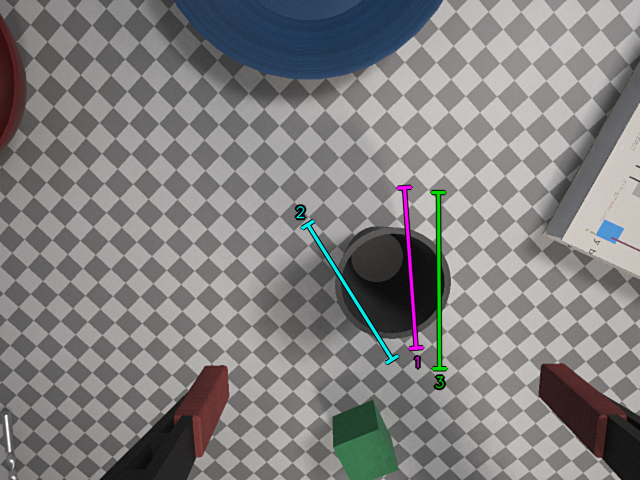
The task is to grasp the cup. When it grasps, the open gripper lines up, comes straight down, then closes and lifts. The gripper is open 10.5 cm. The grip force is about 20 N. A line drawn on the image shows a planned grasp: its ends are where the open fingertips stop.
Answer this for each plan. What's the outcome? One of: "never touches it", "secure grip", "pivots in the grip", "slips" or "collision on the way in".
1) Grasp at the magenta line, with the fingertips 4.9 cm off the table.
secure grip
